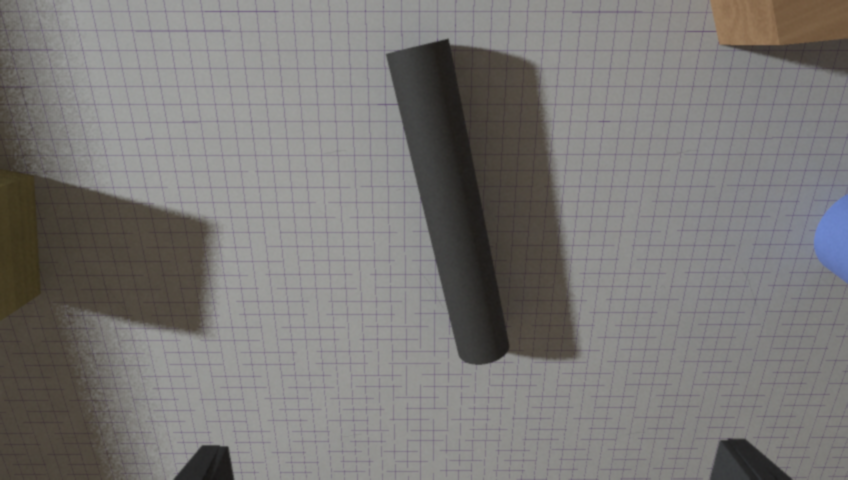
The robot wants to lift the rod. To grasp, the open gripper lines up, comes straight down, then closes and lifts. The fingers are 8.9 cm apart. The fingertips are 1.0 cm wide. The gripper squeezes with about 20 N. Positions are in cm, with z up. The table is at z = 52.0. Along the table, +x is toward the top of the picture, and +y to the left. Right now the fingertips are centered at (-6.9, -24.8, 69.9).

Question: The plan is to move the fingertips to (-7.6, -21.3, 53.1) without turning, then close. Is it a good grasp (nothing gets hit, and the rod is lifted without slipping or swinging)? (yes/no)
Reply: no

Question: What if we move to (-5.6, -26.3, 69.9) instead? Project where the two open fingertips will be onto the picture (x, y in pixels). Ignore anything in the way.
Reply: (303, 402) and (809, 396)

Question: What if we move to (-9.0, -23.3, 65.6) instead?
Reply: (237, 403) and (559, 399)

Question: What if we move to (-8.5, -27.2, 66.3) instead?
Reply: (376, 405) and (716, 401)
